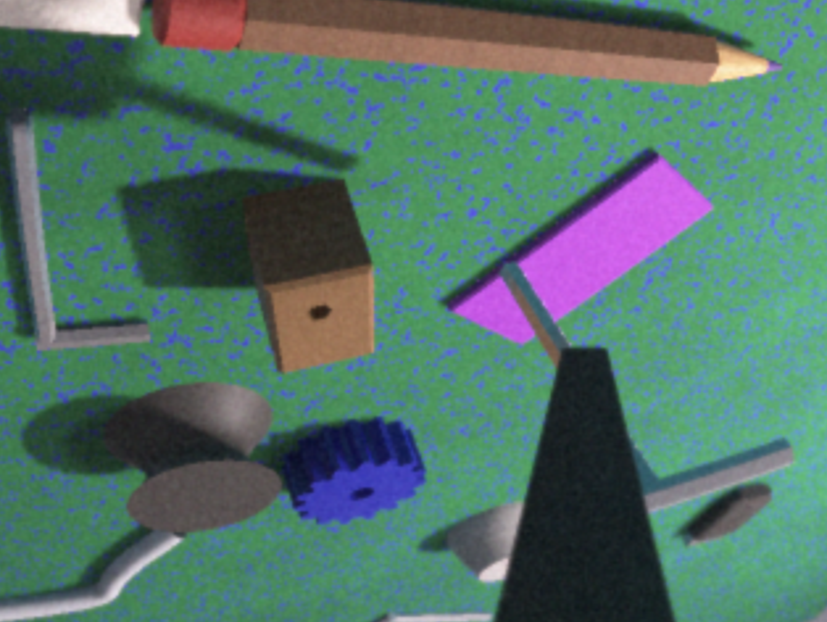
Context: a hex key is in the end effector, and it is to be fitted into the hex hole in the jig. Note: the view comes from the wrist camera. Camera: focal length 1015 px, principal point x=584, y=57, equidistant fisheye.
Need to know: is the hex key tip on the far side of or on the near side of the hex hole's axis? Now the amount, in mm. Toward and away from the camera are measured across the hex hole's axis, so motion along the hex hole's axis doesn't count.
4.6 mm to the far side
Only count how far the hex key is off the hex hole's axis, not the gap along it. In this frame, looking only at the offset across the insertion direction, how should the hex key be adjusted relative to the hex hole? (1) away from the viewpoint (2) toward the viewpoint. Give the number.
2
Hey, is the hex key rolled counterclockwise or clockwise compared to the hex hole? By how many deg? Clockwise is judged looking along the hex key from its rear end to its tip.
Hard to tell from this view: somewhere between 24° clockwise and 20° counterclockwise. I'd look again from closer, or from another side.
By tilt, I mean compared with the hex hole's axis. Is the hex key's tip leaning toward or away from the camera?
It's leaning away from the camera.
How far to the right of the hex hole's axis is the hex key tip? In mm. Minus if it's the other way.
32.9
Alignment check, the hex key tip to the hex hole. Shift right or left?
left
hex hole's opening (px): x=318, y=312
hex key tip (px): x=510, y=270
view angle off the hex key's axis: 37°
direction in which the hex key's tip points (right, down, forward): [-0.38, -0.34, 0.86]
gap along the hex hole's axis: 2.4 mm
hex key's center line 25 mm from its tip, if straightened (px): x=566, y=390
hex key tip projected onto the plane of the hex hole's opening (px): x=505, y=260
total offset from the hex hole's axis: 33.3 mm
